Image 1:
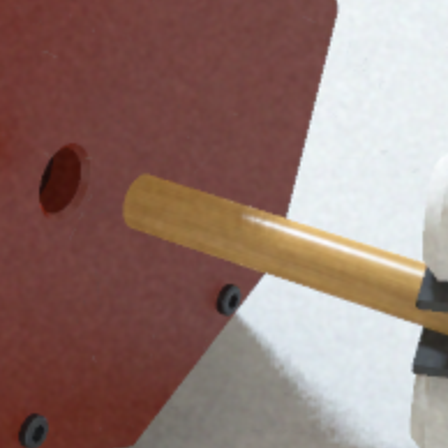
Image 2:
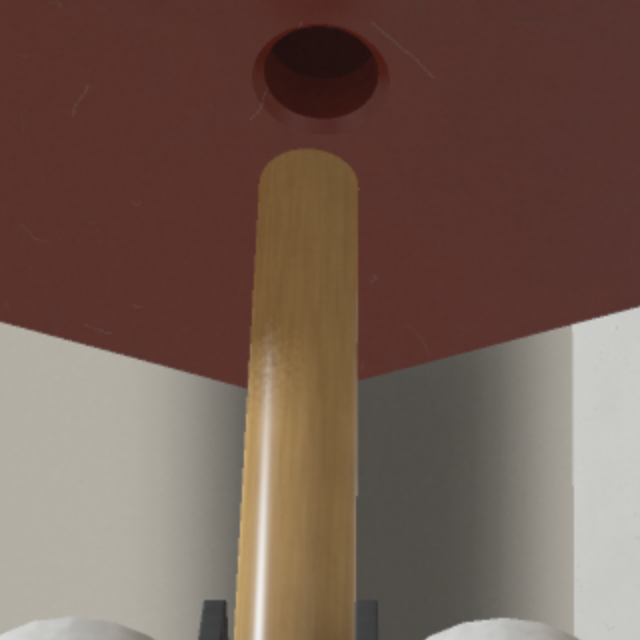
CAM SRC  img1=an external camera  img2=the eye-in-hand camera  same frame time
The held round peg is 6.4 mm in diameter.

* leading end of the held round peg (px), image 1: [140, 201]
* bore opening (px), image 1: [65, 182]
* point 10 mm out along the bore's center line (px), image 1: [133, 205]
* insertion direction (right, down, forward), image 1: [-0.81, -0.29, 0.51]
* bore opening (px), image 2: [321, 81]
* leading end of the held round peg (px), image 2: [309, 186]
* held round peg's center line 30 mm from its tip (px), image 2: [296, 570]
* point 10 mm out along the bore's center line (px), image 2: [319, 181]
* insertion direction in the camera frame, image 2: [-0.03, -0.82, 0.57]
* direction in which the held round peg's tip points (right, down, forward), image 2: [-0.03, -0.82, 0.57]
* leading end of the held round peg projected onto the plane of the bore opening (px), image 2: [311, 77]
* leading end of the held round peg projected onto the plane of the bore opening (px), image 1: [66, 176]

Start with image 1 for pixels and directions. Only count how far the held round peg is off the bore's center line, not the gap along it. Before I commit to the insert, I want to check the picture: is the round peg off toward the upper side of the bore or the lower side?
It's off toward the upper side in the picture.

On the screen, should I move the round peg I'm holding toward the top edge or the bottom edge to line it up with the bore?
bottom

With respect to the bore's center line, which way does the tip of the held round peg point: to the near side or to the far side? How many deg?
0°

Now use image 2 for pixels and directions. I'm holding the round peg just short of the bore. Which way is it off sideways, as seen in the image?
Left.

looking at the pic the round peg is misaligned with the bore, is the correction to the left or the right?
to the right
